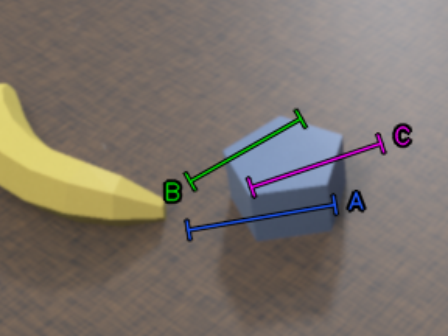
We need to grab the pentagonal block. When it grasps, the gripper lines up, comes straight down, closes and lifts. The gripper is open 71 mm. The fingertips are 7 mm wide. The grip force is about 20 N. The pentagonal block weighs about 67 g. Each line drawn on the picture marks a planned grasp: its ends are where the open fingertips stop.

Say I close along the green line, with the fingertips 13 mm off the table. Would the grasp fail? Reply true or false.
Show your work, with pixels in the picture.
Open fingertips: (190, 181) and (300, 118)
Way in: clear.
Between the pads: nothing. They close 6 mm to the side of it.
Answer: true
